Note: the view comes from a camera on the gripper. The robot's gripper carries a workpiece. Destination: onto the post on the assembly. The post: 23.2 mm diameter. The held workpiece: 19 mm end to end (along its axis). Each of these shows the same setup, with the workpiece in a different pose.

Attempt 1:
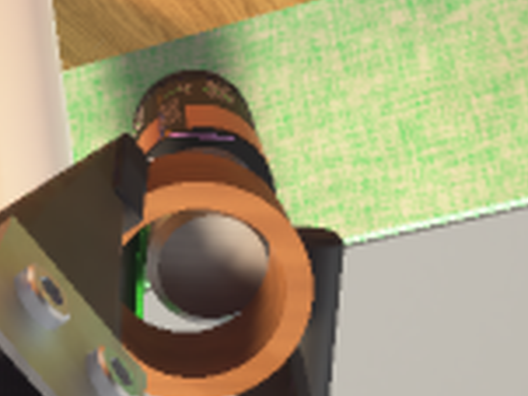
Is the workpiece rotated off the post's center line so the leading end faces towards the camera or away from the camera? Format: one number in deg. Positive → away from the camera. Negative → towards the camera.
1.3
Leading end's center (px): [187, 255]

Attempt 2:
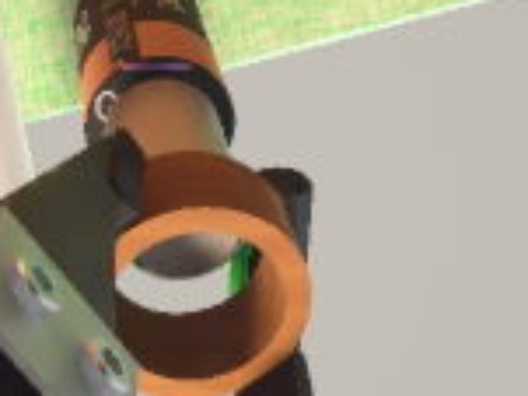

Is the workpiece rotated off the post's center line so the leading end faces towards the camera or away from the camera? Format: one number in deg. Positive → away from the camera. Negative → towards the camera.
0.0
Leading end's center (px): [183, 245]

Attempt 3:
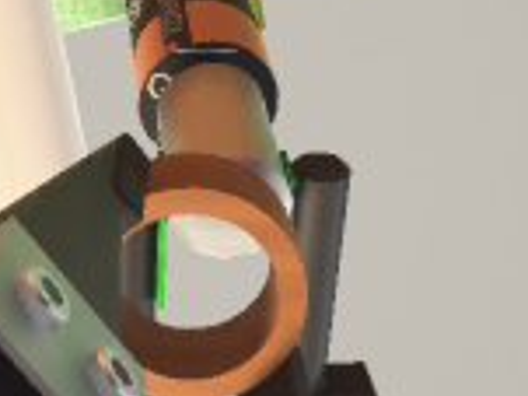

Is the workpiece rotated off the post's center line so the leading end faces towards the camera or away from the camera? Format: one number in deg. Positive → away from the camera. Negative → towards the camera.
17.0
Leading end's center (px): [190, 254]
